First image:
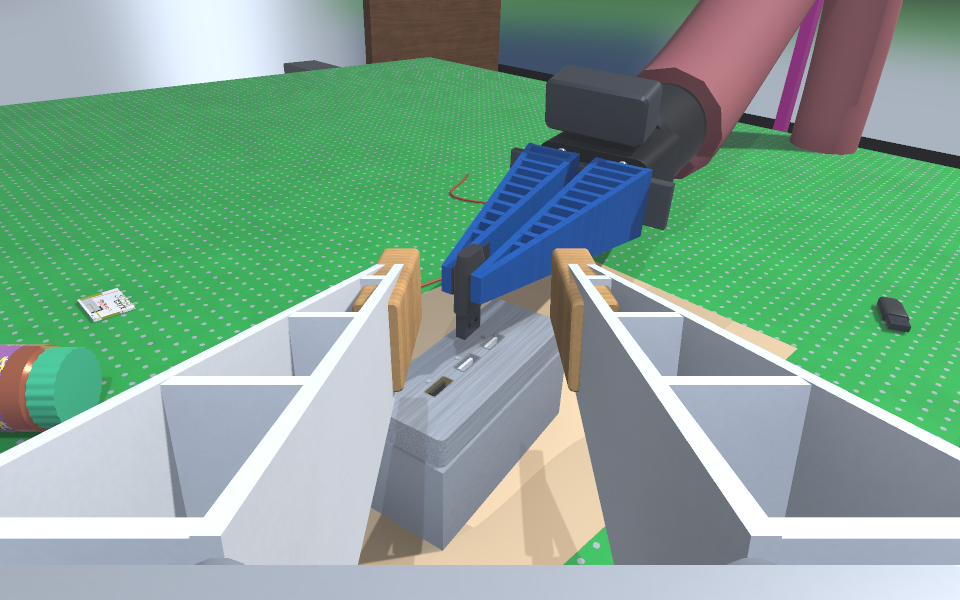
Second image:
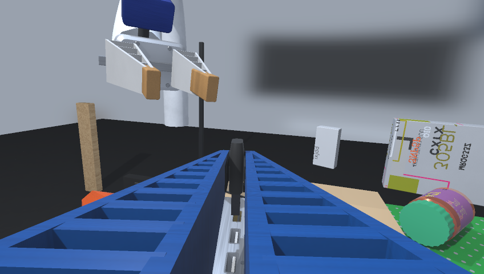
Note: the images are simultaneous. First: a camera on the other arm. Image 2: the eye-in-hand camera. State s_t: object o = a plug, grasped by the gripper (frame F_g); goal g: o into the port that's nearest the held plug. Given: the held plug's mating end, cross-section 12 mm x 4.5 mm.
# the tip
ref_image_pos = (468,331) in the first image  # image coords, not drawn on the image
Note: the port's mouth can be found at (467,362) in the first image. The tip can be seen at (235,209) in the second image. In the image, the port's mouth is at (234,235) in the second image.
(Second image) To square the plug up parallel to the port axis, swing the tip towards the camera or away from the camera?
Away

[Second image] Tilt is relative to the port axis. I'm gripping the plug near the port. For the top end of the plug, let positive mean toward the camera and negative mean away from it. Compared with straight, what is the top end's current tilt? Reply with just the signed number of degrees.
-2

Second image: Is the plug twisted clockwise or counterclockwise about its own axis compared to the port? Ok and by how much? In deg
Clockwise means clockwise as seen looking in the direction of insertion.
Counterclockwise, 2°

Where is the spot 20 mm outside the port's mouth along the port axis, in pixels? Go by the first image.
(468,322)

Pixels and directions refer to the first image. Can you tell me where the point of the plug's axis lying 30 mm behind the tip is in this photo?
(469,268)

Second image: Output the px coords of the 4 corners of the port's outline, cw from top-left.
(231,228), (239,229), (238,243), (229,242)

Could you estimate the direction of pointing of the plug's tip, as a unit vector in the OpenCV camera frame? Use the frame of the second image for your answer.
[-0.02, 0.98, 0.18]

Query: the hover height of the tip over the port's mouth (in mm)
16 mm

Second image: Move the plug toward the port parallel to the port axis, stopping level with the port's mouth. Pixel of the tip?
(234,235)

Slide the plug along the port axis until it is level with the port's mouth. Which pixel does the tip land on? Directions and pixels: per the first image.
(467,362)
